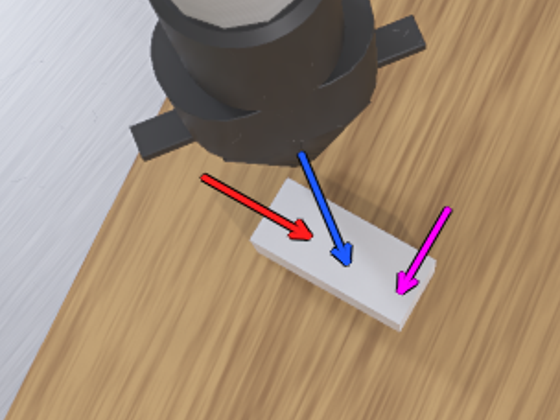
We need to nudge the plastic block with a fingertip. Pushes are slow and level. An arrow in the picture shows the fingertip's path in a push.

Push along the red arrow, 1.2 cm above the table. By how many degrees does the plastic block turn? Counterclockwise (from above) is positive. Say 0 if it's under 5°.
0
